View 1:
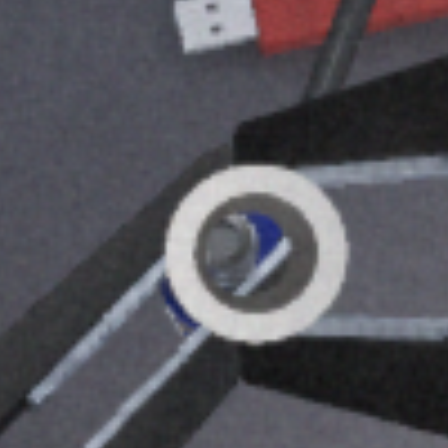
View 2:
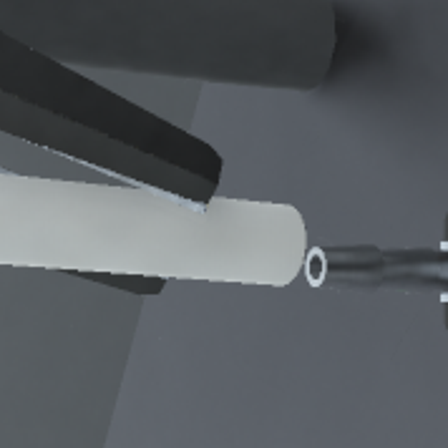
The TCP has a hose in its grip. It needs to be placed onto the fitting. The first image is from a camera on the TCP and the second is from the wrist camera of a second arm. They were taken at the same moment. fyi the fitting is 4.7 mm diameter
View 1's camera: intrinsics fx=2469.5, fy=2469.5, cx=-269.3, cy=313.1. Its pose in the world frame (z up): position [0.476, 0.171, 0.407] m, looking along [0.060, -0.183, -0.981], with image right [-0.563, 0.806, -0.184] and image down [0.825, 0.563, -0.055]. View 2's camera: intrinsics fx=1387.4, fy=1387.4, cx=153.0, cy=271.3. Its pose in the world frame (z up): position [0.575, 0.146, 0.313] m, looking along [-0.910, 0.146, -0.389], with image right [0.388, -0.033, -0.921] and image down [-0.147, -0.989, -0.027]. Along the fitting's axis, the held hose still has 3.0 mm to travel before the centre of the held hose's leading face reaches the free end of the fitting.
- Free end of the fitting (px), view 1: [221, 238]
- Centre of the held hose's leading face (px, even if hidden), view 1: [247, 253]
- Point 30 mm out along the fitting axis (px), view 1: [220, 195]
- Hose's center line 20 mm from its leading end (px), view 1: [250, 253]
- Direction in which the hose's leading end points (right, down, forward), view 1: [0.20, -0.02, 0.98]
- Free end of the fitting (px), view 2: [315, 267]
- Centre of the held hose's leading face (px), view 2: [286, 245]
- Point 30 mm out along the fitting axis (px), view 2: [5, 257]
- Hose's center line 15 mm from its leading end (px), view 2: [140, 231]
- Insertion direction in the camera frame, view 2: [0.91, 0.02, 0.40]
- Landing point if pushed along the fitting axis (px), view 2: [314, 246]
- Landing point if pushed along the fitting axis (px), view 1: [247, 256]

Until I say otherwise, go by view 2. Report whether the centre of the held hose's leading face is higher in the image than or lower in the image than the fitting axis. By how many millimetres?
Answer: 1.9 mm higher

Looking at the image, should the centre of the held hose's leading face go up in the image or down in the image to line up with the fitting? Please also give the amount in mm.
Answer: 1.9 mm down

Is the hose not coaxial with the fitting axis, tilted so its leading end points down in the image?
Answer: Yes

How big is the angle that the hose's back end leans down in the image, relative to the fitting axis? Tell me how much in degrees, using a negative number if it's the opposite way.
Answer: -3

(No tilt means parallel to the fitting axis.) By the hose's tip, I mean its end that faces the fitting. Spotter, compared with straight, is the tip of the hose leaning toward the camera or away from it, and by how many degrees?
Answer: Away from the camera, 3°

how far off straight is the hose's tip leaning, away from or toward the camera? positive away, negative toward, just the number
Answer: +3°
